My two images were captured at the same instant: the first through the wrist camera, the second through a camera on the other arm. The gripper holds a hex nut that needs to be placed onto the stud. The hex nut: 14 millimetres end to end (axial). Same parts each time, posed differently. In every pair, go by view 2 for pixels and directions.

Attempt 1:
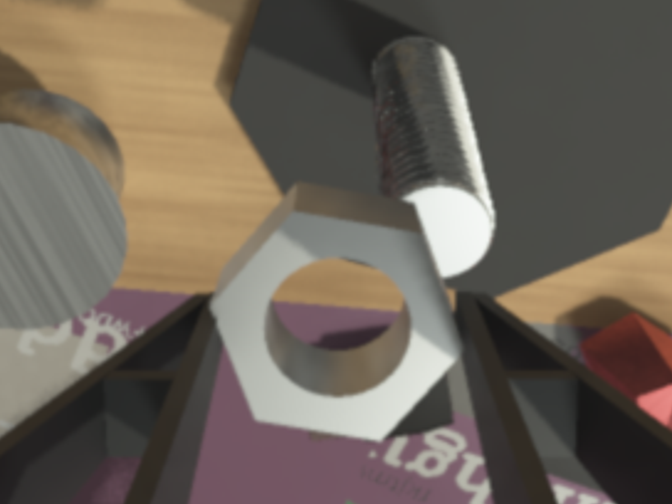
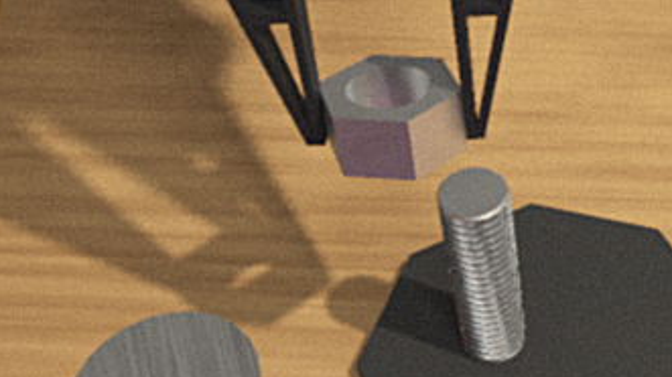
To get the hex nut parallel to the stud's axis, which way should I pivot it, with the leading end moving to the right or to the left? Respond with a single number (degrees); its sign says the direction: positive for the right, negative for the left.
+2.4
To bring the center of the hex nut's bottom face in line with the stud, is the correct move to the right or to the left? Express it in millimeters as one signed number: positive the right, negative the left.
+13
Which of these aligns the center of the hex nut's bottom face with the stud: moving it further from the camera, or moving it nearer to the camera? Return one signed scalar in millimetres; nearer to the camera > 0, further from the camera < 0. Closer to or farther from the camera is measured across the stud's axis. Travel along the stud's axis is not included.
+3
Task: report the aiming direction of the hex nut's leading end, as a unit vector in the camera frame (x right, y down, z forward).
[0.02, 0.81, 0.59]
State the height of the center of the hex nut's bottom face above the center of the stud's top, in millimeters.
15

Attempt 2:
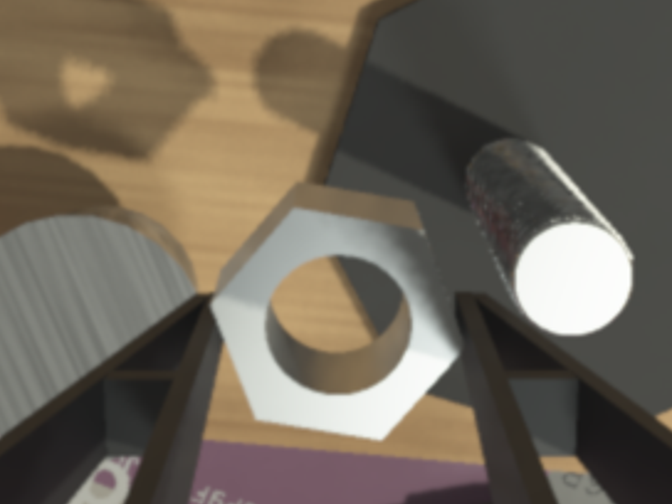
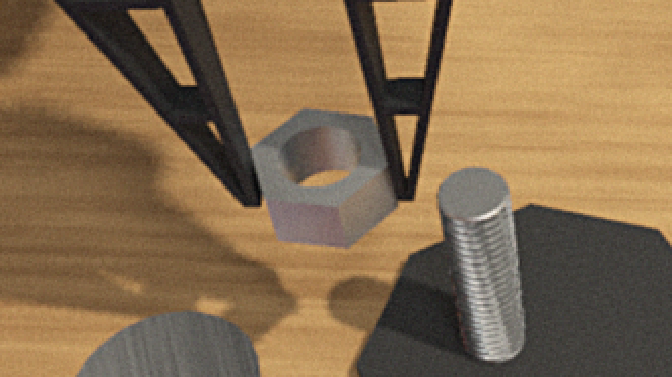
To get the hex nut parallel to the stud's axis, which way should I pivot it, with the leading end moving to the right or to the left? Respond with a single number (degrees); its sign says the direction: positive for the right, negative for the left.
+1.1
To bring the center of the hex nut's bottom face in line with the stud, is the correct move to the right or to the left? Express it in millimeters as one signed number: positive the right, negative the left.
+29
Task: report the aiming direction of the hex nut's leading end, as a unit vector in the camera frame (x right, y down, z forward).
[-0.01, 0.64, 0.77]
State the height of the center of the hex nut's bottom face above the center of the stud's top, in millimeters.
0

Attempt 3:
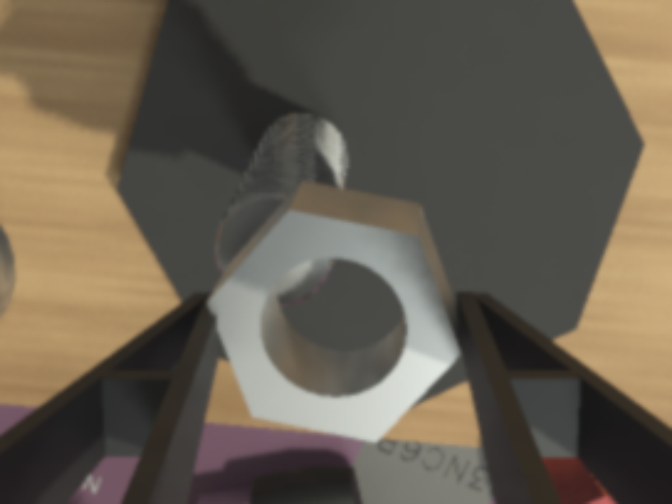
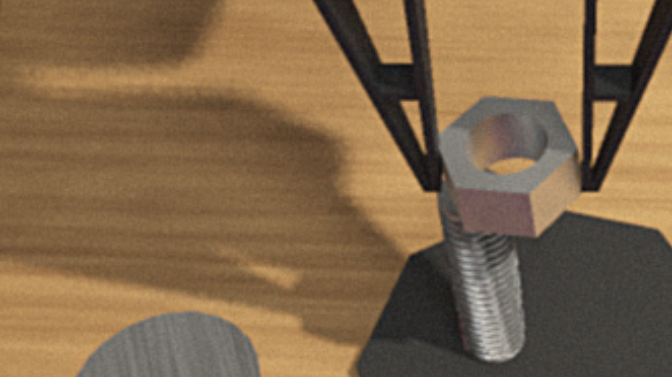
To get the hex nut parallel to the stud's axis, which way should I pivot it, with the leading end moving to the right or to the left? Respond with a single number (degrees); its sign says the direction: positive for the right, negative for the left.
-2.3
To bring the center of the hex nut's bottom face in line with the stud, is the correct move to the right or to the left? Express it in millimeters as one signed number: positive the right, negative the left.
-9
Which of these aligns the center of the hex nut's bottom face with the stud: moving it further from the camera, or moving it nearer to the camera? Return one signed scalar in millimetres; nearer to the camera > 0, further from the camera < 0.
-4
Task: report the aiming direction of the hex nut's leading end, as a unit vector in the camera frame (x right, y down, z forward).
[0.05, 0.63, 0.77]
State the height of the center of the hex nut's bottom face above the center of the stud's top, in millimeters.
5

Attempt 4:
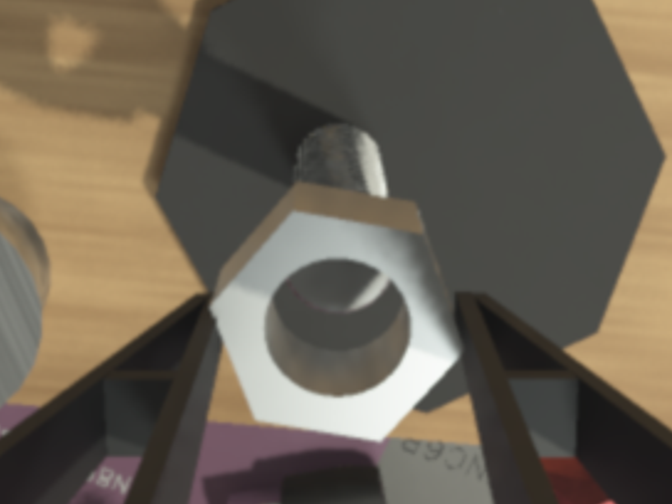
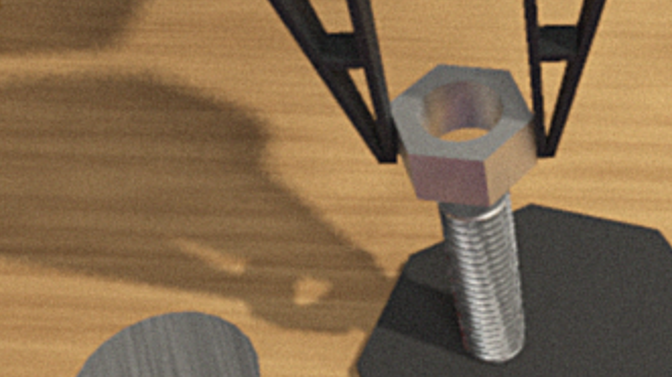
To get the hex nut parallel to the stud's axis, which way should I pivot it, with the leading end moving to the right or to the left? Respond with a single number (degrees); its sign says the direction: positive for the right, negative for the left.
0.0
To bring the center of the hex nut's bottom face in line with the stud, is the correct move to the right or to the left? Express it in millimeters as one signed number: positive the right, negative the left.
0
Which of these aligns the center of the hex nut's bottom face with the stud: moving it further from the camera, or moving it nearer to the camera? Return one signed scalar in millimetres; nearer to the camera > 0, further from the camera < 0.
0
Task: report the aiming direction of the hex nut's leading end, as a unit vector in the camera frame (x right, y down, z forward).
[0.01, 0.64, 0.77]
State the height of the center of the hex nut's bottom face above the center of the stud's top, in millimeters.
11
